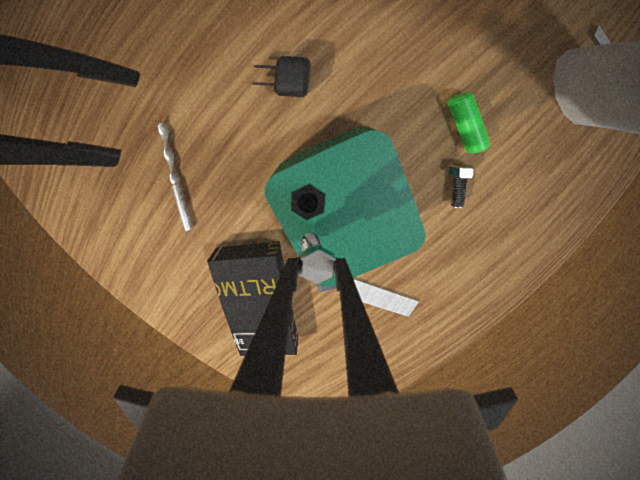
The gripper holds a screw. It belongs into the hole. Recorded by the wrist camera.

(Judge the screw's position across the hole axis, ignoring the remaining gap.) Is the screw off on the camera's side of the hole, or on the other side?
the other side
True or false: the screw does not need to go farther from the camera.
True
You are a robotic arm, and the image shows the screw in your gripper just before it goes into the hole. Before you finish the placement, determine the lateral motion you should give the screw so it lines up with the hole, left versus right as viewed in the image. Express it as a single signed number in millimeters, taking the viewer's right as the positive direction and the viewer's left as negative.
-3.7 mm
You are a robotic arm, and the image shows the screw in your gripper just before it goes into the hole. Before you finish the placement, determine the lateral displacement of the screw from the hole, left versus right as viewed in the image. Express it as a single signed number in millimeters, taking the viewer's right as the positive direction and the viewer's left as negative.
+3.7 mm
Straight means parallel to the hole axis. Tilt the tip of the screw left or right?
Right
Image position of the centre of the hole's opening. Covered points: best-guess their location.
[307, 202]
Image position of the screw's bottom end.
[309, 240]
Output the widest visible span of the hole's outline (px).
21 px
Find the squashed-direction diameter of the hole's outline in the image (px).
20 px
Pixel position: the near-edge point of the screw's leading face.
[310, 232]
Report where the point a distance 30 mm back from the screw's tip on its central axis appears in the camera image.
[316, 265]
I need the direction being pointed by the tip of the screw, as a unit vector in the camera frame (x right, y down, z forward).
[-0.15, -0.43, 0.89]
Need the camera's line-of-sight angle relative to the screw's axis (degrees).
26.9°
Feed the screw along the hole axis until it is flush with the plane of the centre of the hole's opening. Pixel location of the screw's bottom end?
[310, 236]
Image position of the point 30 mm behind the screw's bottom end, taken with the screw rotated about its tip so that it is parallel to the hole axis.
[308, 264]
